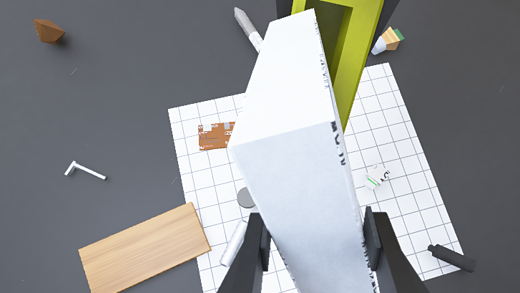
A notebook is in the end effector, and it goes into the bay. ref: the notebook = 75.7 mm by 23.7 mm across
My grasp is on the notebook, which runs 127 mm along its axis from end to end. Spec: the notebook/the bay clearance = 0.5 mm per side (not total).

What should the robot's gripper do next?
Swing the notebook's back end 2 deg left, pivoting on its tip. Twist it 27 deg clockwise, as seen from its back end. Shift the notebook 2.0 mm right and 4.1 mm to the near side. Then push it straight in.
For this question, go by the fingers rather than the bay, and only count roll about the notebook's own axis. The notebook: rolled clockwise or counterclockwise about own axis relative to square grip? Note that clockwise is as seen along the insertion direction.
Counterclockwise
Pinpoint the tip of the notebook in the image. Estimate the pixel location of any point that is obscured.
(310, 84)
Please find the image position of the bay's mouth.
(314, 75)
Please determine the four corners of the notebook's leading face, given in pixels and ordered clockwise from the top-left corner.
(270, 22), (312, 8), (342, 134), (308, 143)
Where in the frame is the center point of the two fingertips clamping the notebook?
(317, 218)
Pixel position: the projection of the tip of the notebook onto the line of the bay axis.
(314, 77)
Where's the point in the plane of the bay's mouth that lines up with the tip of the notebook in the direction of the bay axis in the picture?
(310, 82)
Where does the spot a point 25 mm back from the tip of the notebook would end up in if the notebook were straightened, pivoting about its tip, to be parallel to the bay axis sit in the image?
(309, 101)
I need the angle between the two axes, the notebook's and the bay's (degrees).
3 deg
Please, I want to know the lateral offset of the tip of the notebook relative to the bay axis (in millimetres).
4.5 mm
